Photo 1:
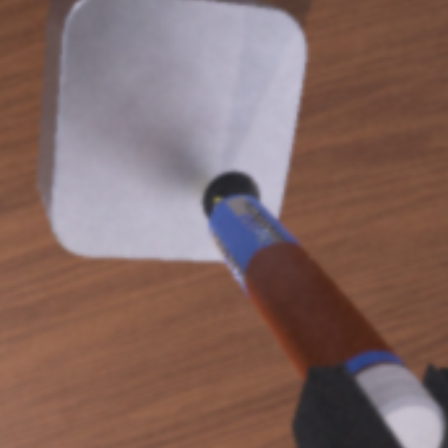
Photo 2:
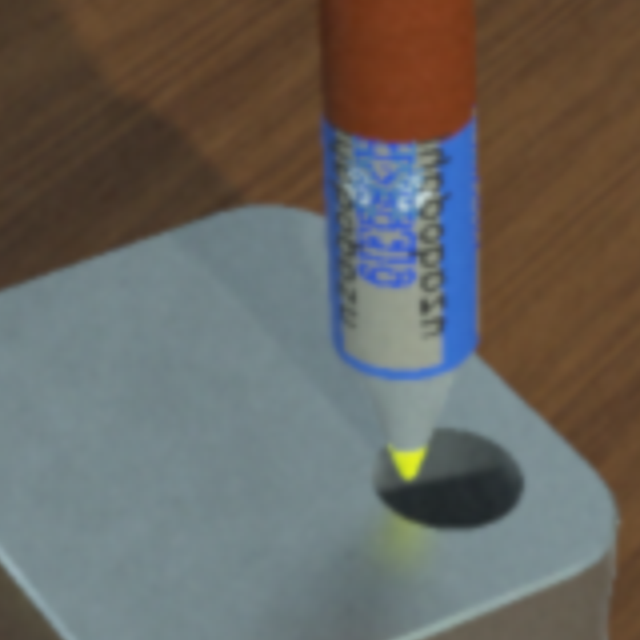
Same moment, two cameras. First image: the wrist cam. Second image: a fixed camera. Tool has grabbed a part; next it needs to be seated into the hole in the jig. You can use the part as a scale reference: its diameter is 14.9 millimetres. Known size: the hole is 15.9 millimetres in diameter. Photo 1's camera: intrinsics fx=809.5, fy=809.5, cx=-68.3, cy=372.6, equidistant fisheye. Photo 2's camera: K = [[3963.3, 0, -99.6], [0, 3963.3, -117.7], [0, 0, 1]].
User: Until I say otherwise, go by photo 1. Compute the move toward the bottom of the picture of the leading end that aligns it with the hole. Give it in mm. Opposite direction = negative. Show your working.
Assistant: Leading end at (218, 200), hole at (231, 200)
Gap along the axis ≈ 2.3 mm
Pushed straight in, it lands at (215, 197)
Its miss has a component of 2.5 px toward the top of the picture
Scale that way ≈ 3.73 px/mm
Offset = 2.5 / 3.73 = 0.7 mm
Final answer: 0.7
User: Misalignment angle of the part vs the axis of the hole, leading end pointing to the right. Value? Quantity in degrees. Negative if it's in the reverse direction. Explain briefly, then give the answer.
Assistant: Leading end at (218, 200)
50 mm back along its center line: (283, 281)
If it were straight, that would be at (294, 293)
The difference has a component of 12.7 px to the left
At about 4.51 px/mm, that's 12.7 / 4.51 = 2.8 mm
Its rear end leans asin(2.8 / 50) = 3° that way, so its leading end points to the right
Final answer: 3
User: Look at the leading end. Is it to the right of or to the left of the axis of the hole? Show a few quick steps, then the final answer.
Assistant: Leading end at (218, 200), hole at (231, 200)
Gap along the axis ≈ 2.3 mm
Pushed straight in, it lands at (215, 197)
Its miss has a component of 16.9 px to the left
Scale that way ≈ 3.66 px/mm
Offset = 16.9 / 3.66 = 4.6 mm
Final answer: Left
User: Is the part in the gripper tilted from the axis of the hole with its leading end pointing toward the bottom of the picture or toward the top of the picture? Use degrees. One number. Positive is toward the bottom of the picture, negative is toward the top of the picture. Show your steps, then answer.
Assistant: Leading end at (218, 200)
50 mm back along its center line: (283, 281)
If it were straight, that would be at (294, 293)
The difference has a component of 11.1 px toward the top of the picture
At about 4.68 px/mm, that's 11.1 / 4.68 = 2.4 mm
Its rear end leans asin(2.4 / 50) = 3° that way, so its leading end points toward the bottom of the picture
Final answer: 3
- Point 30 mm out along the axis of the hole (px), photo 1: (274, 249)
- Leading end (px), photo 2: (408, 473)
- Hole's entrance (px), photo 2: (447, 478)
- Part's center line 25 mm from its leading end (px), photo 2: (403, 282)
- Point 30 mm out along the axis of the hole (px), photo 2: (465, 251)
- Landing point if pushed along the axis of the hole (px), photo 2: (406, 489)
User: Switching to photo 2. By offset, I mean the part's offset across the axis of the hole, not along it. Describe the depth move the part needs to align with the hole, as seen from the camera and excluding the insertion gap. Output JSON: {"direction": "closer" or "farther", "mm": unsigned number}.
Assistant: {"direction": "farther", "mm": 2.3}
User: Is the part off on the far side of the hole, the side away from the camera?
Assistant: No
